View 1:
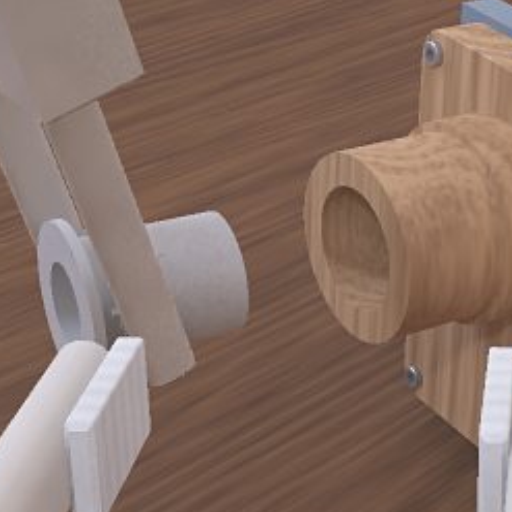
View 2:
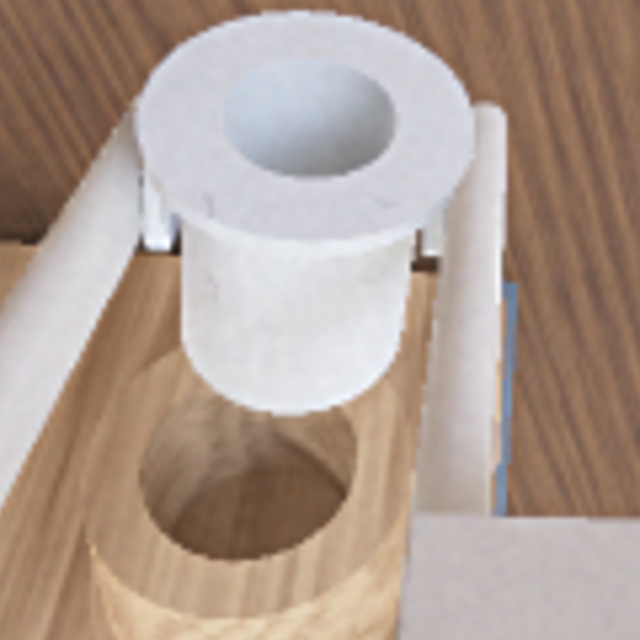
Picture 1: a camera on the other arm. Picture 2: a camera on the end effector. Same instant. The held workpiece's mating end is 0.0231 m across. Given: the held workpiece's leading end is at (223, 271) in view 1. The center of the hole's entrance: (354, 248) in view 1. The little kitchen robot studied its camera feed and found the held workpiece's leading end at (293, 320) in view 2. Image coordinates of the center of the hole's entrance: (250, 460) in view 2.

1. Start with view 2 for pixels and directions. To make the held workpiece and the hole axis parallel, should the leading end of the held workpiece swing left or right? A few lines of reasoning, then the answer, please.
Leading end at (293, 320)
20 mm back along its center line: (304, 189)
If it were straight, that would be at (284, 190)
The difference has a component of 19.7 px right
At about 10.43 px/mm, that's 19.7 / 10.43 = 1.9 mm
Its back end leans asin(1.9 / 20) = 5° that way, so its leading end points left
Answer: Right
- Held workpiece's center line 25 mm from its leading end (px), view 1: (92, 300)
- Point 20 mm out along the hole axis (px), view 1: (262, 272)
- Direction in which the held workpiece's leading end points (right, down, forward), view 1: [0.83, -0.20, 0.52]
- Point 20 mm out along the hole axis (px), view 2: (238, 355)
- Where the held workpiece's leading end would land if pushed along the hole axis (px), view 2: (302, 454)
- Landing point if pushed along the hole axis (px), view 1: (338, 242)
